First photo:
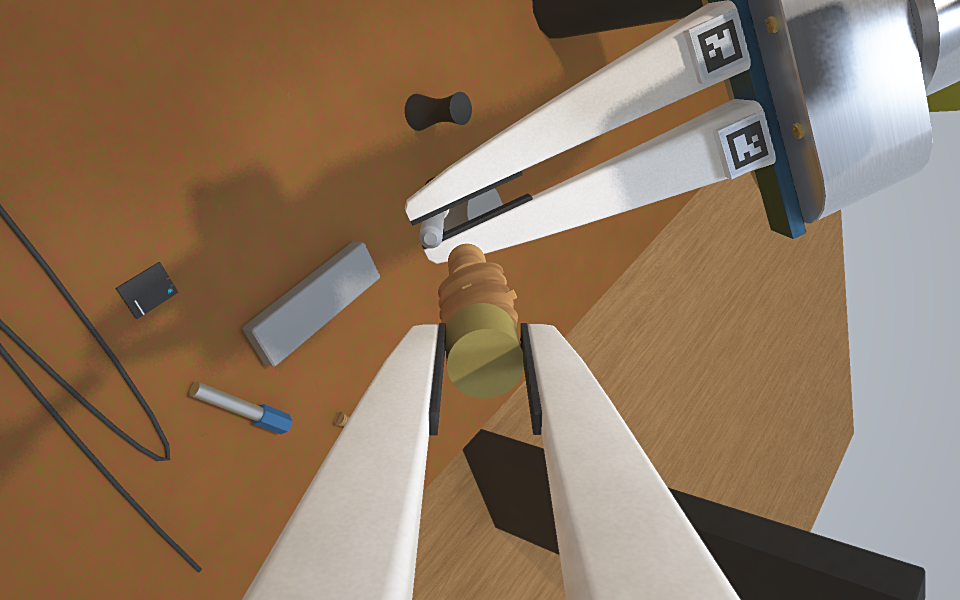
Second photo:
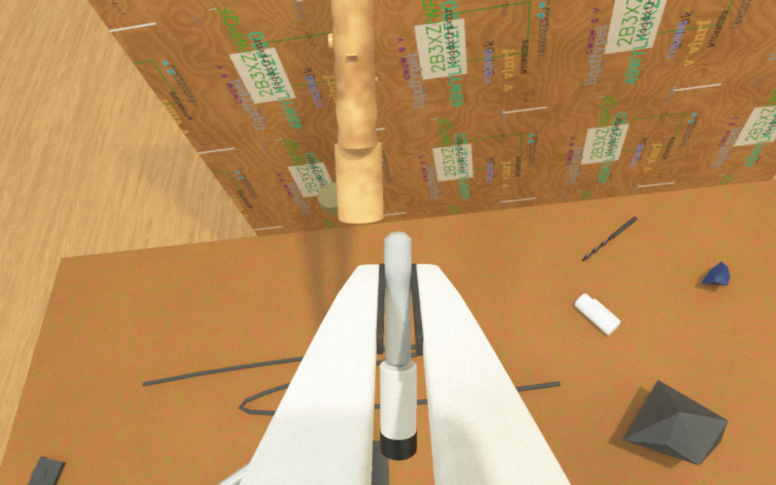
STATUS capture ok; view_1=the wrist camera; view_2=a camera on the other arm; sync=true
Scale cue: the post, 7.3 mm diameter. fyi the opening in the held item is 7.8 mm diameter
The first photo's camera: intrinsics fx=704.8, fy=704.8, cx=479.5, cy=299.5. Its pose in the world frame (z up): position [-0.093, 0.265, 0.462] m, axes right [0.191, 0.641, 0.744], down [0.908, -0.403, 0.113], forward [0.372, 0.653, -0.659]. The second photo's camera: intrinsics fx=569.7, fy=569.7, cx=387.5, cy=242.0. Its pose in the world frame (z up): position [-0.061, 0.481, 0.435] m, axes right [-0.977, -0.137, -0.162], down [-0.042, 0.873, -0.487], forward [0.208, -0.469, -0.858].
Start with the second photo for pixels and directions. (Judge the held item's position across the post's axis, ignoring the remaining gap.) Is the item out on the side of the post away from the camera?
No

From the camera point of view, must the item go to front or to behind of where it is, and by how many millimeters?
To behind, 8.0 mm

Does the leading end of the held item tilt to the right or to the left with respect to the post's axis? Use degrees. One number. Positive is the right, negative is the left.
1

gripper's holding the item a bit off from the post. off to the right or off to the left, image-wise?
to the left

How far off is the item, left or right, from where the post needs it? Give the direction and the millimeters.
9.6 mm left

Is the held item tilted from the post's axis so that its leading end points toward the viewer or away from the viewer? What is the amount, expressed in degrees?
3 deg away

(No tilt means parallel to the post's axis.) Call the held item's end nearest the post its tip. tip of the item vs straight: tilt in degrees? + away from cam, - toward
+3°
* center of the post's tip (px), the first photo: [430, 238]
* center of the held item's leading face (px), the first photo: [466, 261]
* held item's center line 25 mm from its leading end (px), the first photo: [472, 290]
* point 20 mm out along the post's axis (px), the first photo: [427, 259]
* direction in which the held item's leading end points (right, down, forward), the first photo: [-0.08, -0.37, 0.92]
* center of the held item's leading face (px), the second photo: [361, 218]
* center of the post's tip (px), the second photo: [397, 233]
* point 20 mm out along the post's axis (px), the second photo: [397, 158]
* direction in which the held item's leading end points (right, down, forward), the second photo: [0.03, 0.96, 0.28]
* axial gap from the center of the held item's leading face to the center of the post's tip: 5.7 mm
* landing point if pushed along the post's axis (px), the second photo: [361, 240]
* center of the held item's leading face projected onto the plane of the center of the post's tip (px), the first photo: [466, 255]
